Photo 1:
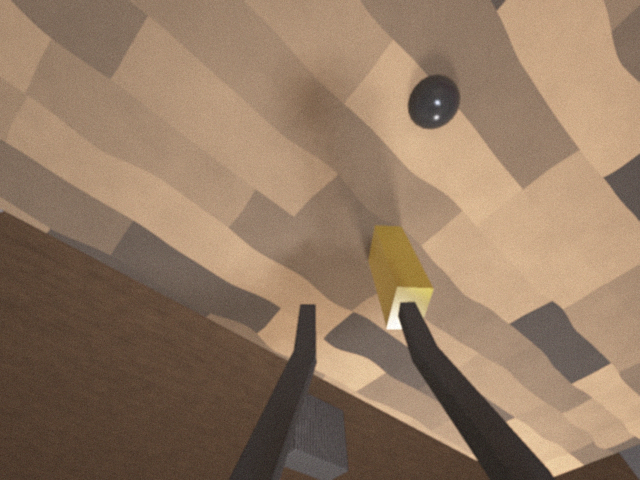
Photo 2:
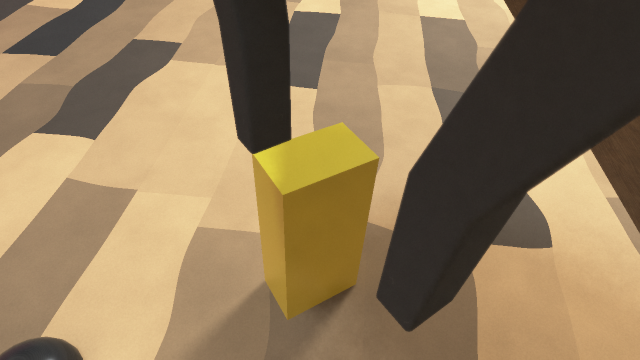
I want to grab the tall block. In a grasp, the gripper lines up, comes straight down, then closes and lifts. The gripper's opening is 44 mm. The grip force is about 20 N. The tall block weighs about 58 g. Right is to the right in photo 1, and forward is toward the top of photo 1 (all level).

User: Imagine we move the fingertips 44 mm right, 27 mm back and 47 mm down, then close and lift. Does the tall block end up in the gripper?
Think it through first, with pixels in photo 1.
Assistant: Open fingertips: (376, 290) and (438, 289)
Their height above the table: 56 mm
Way in: clear.
The fingers overlap it by 23 mm from their tips.
Width at the pads: 24 mm
Once gripped, the pads press on it head-on.
Weight: about 58 g
Center of mass: (395, 272), 3 mm horizontally from the middle of where it's gripped
The pads can hold that.
Answer: Yes.

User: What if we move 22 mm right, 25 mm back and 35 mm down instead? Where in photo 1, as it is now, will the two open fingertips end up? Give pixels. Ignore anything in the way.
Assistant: (349, 301) and (414, 299)

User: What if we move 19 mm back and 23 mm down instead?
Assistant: (315, 307) and (385, 306)

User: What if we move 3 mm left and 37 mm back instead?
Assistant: (311, 357) and (385, 355)

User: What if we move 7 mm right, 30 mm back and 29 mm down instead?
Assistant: (325, 313) and (392, 311)
